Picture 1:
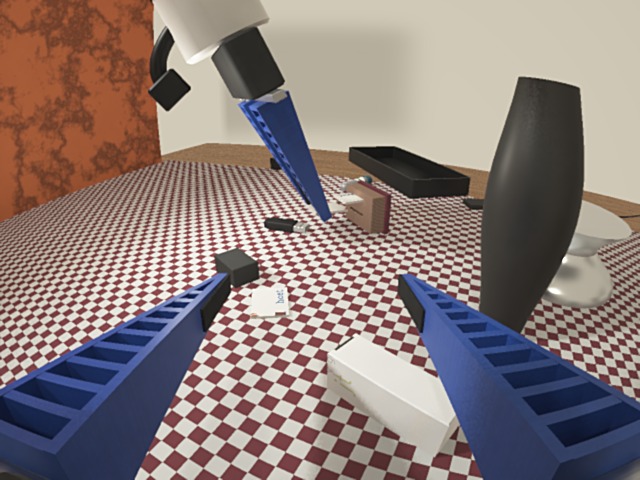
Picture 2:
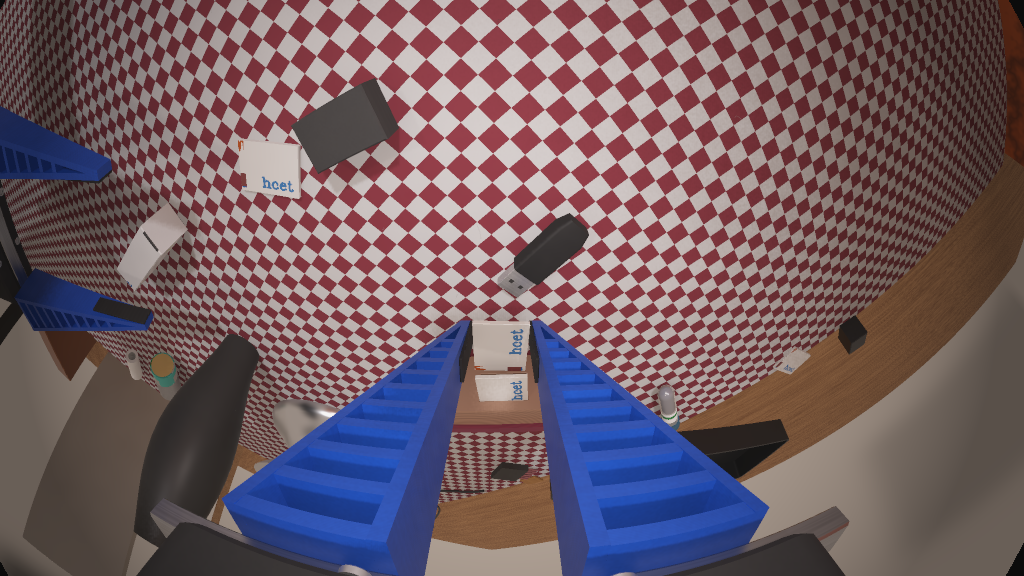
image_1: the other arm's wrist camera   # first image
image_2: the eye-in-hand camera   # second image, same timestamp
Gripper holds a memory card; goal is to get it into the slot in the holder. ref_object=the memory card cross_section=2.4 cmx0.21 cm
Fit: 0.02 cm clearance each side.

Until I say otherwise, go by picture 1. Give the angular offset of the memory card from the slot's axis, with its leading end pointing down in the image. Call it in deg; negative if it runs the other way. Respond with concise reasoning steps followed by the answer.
Leading end at (342, 206)
30 mm back along its center line: (313, 209)
If it were straight, that would be at (314, 210)
The difference has a component of 1.1 px up in the image
At about 1.08 px/mm, that's 1.1 / 1.08 = 1.0 mm
Its back end leans asin(1.0 / 30) = 2° that way, so its leading end points down in the image
=> 2
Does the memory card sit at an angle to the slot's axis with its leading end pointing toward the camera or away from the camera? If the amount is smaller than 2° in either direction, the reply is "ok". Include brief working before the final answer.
If it were straight, the memory card would be seen about 63° from end-on
It's seen about 67° from end-on
Its back end leans 67 - 63 = 4° away from the camera, so its leading end points toward the camera
=> toward
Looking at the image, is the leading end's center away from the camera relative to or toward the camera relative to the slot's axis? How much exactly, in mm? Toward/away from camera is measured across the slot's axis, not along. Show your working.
Picture 1: leading end at (342, 206), slot at (356, 211)
Picture 2: leading end at (499, 369), slot at (503, 375)
Let g be the gap along the axis, d the offset away from picture 1's camera, and s the offset downward in picture 1
s ≈ -6.8 mm
In picture 1 it looks 11.6 mm out along the axis: 0.87 g + 0.49 d + 0.01 s = 11.6
In picture 2 it looks -1.6 mm across the axis (right is positive): 0.95 d - 0.3 s = -1.6
Solving: g = 15.6 mm, d = -3.8 mm
=> 3.8 mm toward
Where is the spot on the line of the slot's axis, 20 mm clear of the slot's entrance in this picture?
(338, 214)
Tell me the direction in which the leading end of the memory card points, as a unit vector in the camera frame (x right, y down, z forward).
[0.94, -0.14, 0.31]
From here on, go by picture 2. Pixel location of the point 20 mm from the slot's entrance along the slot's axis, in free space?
(501, 350)
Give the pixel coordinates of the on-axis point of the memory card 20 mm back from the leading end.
(500, 341)
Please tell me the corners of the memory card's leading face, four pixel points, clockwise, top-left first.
(475, 366), (524, 367), (525, 371), (474, 370)
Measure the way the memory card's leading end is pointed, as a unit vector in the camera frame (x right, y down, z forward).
[-0.03, 0.77, 0.64]
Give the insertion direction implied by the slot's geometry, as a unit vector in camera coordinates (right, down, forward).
[0.05, 0.77, 0.64]
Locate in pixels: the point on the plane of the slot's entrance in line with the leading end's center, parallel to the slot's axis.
(502, 387)
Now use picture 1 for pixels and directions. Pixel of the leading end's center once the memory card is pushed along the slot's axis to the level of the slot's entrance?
(356, 204)
